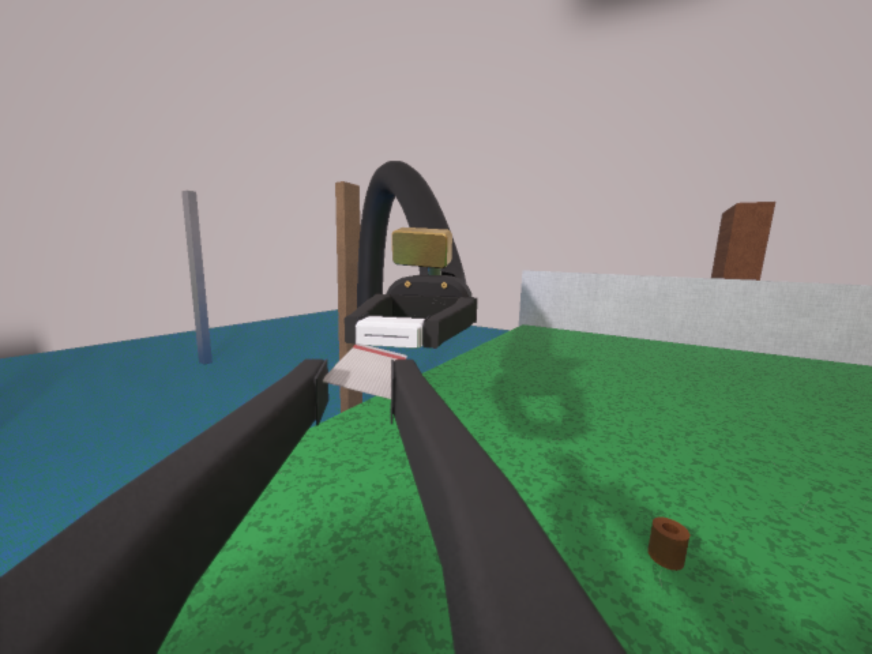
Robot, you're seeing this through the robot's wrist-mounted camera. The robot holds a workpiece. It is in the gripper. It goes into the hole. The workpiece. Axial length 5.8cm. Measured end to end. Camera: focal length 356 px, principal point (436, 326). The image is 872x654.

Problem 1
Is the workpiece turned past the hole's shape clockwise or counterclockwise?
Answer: clockwise
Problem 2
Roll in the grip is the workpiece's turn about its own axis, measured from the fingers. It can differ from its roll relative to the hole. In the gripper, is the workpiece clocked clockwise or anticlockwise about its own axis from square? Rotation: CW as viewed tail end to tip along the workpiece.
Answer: clockwise
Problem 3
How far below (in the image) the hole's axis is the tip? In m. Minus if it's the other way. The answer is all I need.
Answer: 0.001
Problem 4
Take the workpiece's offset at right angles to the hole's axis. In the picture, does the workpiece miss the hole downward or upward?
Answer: It misses downward in the picture.
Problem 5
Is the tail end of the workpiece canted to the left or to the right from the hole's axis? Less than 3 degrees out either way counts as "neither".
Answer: right
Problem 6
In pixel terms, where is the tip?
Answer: (382, 349)
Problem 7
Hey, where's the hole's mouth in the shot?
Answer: (386, 336)
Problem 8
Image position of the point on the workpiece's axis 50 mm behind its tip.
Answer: (361, 382)
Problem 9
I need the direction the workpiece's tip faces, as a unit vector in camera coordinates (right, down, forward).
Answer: [0.00, -0.18, 0.98]
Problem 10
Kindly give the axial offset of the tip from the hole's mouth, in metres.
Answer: 0.026 m
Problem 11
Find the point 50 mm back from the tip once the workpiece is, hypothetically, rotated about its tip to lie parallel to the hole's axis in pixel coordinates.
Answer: (341, 382)
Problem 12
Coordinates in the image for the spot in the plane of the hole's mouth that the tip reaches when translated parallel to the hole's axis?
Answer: (395, 339)
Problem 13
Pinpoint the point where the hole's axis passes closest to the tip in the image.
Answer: (371, 347)
